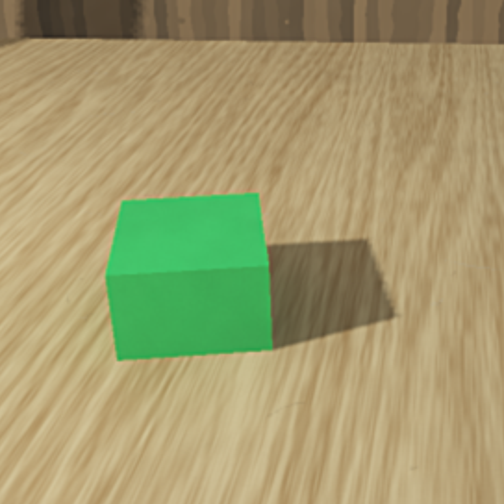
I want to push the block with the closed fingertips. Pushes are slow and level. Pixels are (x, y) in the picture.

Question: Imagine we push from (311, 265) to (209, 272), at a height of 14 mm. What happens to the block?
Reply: It slides along with almost no turn.
